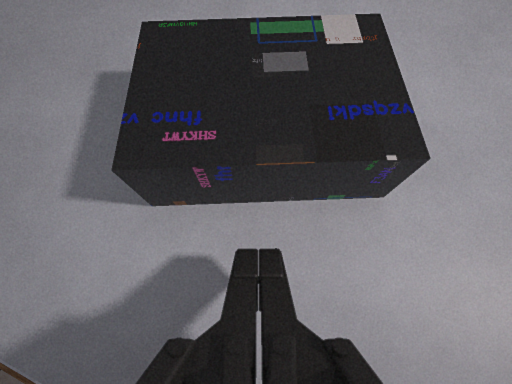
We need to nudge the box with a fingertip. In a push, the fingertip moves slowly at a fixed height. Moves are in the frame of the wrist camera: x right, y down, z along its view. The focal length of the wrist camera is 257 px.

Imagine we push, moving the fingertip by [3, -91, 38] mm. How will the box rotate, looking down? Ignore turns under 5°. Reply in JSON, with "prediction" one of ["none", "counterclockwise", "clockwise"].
{"prediction": "none"}

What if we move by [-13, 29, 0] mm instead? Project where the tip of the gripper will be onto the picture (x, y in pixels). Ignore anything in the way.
[226, 334]
